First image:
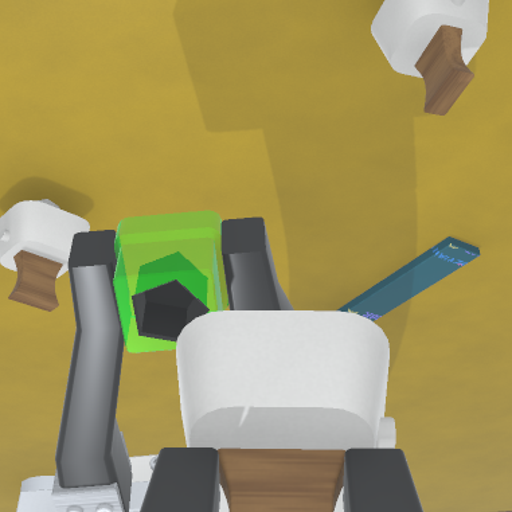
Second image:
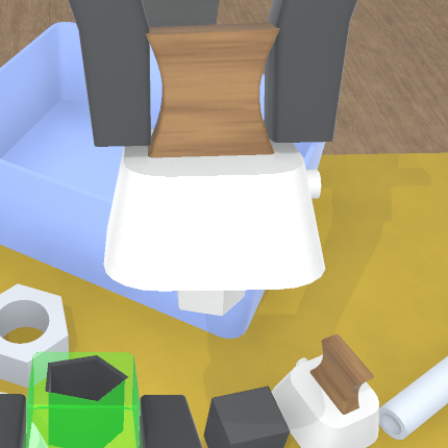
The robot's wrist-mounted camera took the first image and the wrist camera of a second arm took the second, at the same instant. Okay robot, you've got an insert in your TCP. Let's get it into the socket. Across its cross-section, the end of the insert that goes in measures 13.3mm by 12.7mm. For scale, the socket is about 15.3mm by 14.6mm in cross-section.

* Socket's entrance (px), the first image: (168,313)
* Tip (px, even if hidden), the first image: (282,339)
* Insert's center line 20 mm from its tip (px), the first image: (282,418)
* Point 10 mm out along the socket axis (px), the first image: (165,342)
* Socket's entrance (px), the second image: (83,376)
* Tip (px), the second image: (207,298)
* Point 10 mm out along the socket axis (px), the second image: (83,329)
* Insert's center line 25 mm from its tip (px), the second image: (208,175)
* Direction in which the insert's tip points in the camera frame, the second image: [0.05, 0.93, 0.36]
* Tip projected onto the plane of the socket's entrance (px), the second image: (202,370)
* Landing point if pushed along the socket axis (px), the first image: (279,293)

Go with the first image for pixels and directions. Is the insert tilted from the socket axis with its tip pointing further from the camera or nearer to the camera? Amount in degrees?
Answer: 6 degrees nearer

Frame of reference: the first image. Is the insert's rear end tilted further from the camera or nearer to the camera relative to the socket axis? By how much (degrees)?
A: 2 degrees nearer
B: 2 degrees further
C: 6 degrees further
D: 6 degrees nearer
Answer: C

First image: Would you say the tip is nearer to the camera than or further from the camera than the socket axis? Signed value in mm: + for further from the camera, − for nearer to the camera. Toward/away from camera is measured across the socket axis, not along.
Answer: -5

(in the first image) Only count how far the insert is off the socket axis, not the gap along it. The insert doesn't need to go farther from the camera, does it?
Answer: Yes, it does.

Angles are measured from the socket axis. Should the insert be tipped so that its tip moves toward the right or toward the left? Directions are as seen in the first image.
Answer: Its tip should move toward the left.

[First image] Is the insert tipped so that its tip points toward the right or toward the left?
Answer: Its tip points toward the right.

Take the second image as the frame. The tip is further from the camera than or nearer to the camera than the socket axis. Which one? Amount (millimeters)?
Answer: 5 mm further
